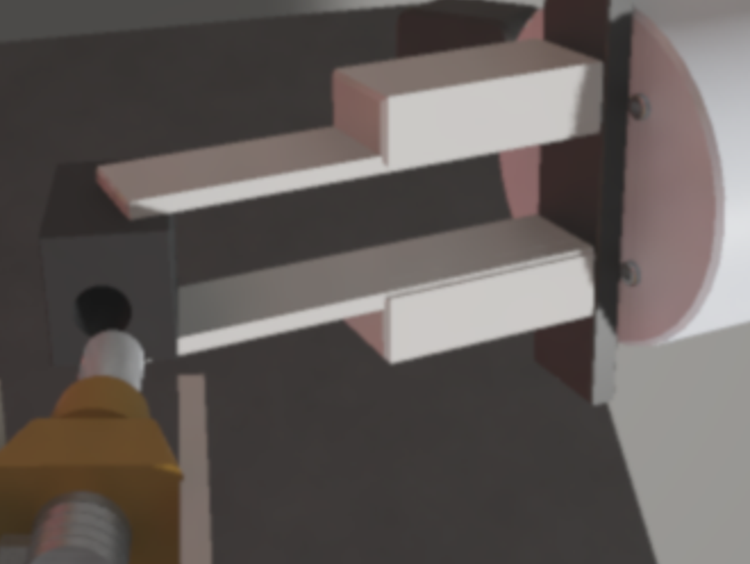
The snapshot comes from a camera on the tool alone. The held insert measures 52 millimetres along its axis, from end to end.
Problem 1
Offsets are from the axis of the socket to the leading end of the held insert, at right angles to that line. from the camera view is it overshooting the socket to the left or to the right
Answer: to the right

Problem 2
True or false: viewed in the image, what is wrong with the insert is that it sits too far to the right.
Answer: True

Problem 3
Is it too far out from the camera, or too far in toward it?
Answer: Too far in toward the camera, 6.4 mm.

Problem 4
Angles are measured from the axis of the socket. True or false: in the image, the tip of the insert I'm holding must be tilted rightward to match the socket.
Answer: False
